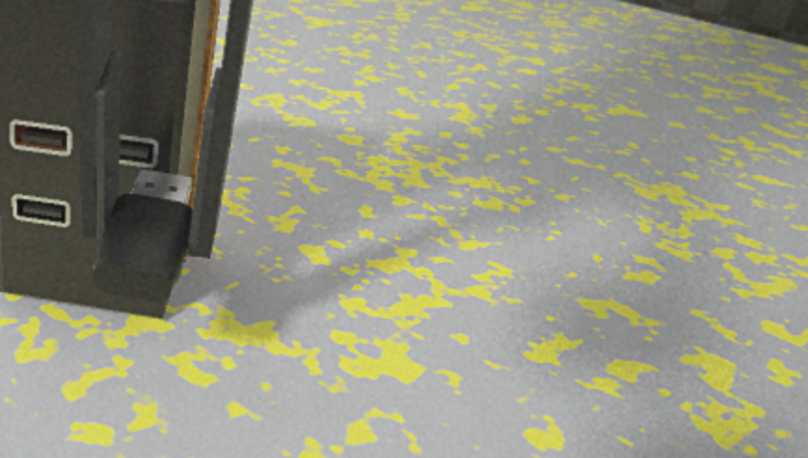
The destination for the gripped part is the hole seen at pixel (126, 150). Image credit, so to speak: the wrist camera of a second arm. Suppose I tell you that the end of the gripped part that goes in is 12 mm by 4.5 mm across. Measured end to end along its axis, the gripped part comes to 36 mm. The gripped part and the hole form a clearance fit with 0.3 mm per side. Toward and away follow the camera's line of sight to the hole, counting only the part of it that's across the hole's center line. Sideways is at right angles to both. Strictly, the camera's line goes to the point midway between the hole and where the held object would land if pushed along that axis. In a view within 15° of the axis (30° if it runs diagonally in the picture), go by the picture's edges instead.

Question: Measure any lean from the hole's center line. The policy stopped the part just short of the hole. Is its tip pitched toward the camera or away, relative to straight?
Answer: Its tip is pitched toward the camera.
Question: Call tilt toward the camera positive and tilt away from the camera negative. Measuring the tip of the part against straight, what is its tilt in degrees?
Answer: +9°
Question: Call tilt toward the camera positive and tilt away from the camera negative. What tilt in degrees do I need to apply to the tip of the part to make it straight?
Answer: -9°
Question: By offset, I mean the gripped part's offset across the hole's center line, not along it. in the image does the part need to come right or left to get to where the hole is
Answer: left
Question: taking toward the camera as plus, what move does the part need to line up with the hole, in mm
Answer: +1.5 mm
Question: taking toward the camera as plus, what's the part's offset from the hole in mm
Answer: -1.5 mm
